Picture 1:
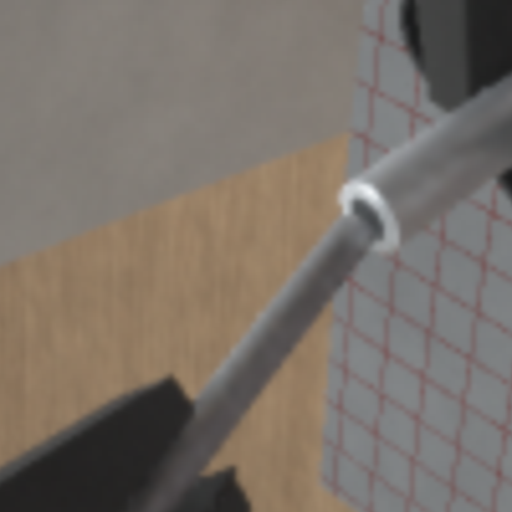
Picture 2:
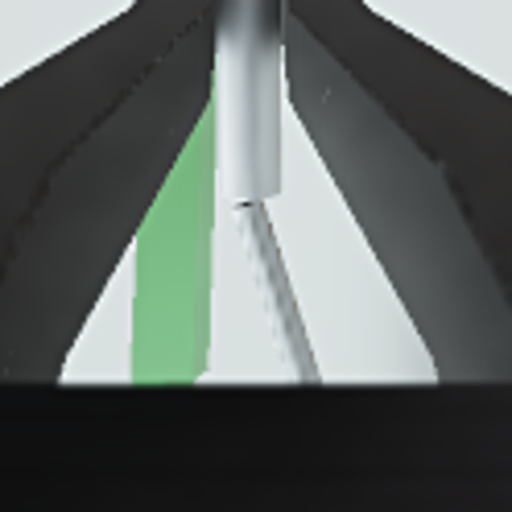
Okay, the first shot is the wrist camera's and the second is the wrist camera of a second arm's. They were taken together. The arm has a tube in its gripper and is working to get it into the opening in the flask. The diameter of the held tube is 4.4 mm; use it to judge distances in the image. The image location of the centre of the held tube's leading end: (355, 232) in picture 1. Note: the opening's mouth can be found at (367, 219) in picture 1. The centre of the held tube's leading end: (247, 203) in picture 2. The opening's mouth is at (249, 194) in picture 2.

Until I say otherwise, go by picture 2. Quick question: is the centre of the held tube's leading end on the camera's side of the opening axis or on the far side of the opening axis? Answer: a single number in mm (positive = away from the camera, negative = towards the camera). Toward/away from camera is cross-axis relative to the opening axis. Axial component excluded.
1
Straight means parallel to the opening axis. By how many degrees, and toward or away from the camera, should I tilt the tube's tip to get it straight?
4 degrees, toward the camera.
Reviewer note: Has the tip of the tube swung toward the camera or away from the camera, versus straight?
The tip has swung 4° away from the camera.
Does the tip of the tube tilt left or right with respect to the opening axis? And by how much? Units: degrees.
18° left
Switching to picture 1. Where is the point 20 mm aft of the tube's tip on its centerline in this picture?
(254, 361)
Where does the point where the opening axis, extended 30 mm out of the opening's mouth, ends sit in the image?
(135, 386)
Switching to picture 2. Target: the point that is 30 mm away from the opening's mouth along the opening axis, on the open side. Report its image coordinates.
(250, 422)
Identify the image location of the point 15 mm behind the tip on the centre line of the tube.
(283, 313)
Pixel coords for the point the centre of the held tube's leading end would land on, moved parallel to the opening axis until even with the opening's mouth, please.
(247, 193)
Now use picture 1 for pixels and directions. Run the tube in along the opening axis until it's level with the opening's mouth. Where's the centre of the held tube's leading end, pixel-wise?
(364, 225)
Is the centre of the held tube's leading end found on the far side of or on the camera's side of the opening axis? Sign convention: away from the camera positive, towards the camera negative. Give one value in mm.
1
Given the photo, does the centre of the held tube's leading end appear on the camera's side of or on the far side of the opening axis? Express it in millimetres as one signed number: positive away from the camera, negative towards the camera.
1
